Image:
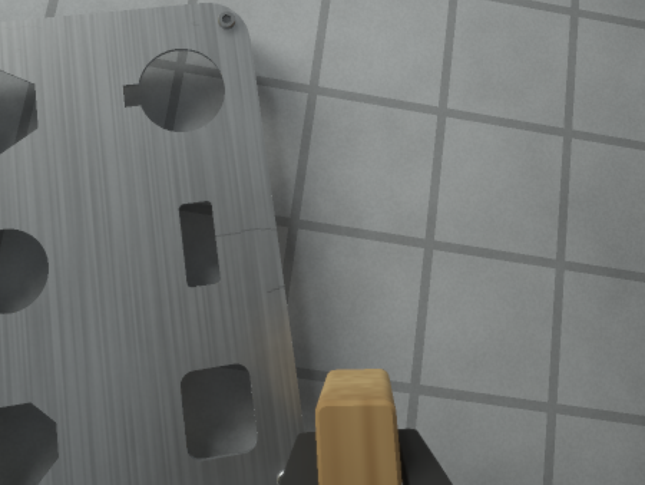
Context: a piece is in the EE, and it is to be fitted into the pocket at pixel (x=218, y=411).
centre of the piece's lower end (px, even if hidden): [359, 410]
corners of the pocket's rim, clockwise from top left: [178, 373], [248, 361], [259, 450], [188, 463]
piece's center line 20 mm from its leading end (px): [358, 436]
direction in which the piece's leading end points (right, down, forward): [0.13, 0.21, 0.97]

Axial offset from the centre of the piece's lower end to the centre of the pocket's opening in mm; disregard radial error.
Hard to tell from nearly end-on: roughly 4 to 21 mm. A look from the side would help.
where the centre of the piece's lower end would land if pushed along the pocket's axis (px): [347, 396]
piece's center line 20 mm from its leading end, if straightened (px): [384, 439]

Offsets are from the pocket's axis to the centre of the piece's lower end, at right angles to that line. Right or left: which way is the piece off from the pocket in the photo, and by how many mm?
Right, 30.0 mm

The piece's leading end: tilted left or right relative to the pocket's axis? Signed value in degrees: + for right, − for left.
13

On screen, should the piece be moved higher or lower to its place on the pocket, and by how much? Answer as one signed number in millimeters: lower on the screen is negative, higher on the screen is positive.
-2.7 mm

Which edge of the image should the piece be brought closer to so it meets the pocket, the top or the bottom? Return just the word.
bottom

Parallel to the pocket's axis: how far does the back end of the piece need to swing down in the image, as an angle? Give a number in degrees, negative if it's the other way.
1

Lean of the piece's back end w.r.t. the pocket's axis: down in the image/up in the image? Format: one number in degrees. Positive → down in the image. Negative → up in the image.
-1

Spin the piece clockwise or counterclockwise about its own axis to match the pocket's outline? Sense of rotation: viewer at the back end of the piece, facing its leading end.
counterclockwise

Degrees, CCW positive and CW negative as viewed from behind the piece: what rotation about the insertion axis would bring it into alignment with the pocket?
5°
